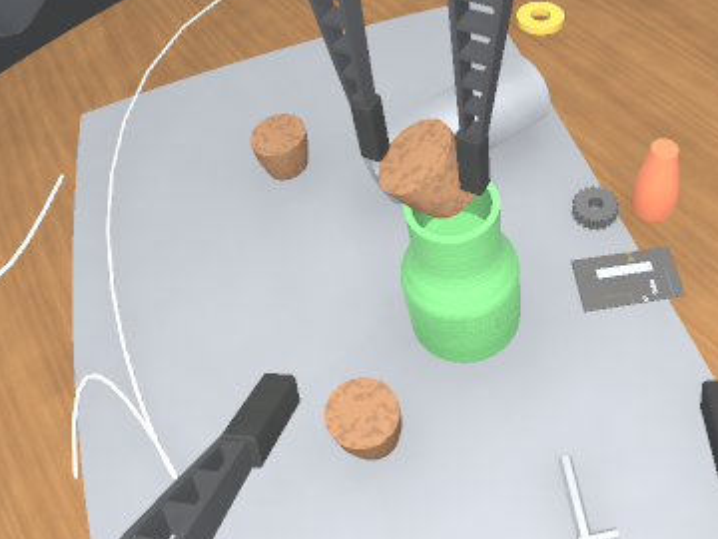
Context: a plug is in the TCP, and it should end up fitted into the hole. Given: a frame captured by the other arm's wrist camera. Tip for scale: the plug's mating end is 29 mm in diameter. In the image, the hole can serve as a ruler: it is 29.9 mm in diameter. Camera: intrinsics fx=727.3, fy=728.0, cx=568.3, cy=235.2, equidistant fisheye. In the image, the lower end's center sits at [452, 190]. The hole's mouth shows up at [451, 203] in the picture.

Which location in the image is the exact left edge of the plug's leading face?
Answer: [426, 204]

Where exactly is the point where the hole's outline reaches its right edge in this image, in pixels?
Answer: [492, 198]

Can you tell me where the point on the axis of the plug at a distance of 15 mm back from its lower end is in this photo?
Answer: [427, 168]

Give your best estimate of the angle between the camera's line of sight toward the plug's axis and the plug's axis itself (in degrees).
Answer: 50

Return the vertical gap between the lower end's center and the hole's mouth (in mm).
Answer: 6.0

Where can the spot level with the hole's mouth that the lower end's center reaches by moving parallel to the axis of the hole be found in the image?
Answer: [453, 201]

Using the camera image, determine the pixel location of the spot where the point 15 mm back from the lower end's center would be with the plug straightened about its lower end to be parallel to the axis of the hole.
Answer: [448, 162]

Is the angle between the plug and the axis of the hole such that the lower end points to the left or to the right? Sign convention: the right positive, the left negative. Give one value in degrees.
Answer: 30

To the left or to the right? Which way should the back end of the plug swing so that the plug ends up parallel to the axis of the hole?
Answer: Right
